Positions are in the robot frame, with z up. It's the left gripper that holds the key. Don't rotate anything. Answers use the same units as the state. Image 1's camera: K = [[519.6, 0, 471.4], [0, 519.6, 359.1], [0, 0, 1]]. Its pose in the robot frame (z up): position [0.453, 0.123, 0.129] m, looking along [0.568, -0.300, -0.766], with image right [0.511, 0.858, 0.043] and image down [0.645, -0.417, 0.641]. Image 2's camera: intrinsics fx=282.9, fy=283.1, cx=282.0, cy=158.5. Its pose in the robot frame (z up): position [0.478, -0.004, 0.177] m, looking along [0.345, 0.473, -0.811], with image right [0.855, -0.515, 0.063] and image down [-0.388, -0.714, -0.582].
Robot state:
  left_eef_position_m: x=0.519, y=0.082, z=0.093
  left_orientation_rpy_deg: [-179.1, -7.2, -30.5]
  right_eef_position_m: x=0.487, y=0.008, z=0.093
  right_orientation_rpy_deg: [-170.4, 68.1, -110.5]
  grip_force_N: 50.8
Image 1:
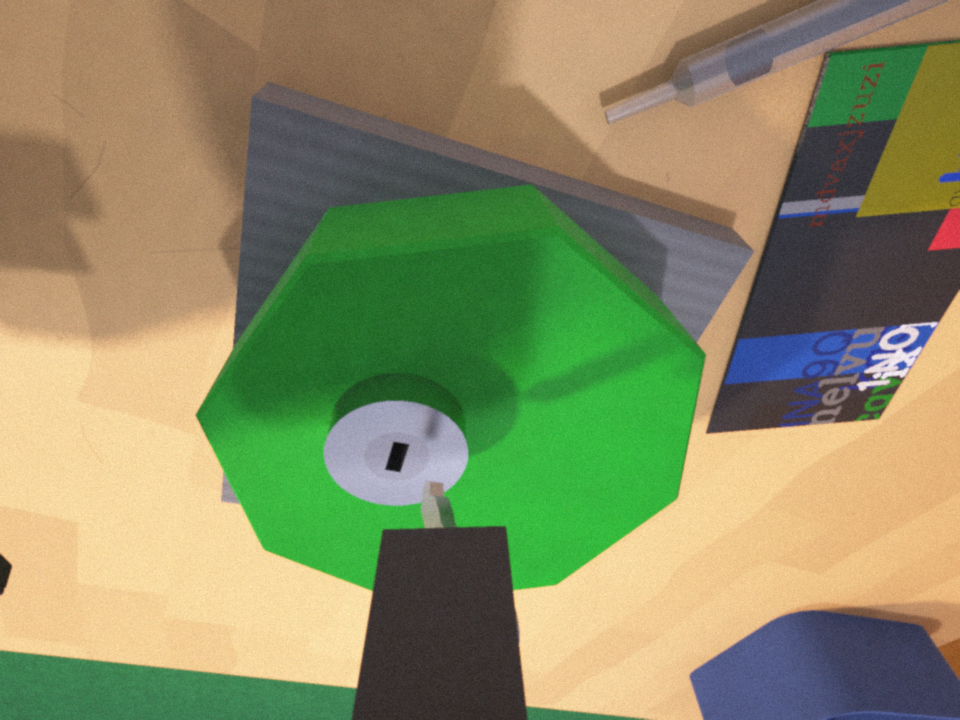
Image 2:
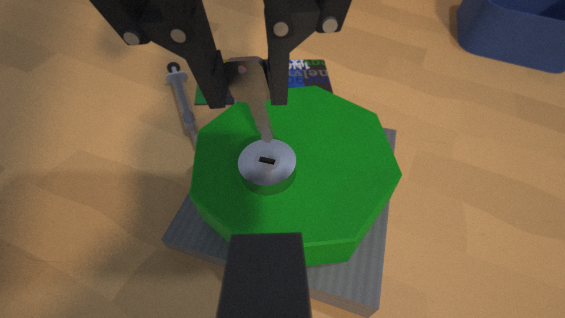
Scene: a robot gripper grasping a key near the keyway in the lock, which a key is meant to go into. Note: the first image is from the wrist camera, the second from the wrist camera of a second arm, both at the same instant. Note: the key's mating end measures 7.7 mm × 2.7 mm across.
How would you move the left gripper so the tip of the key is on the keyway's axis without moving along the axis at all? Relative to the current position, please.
x=-0.005, y=-0.005, z=0.000

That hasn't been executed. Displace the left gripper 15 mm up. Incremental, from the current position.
x=0.000, y=0.000, z=0.015
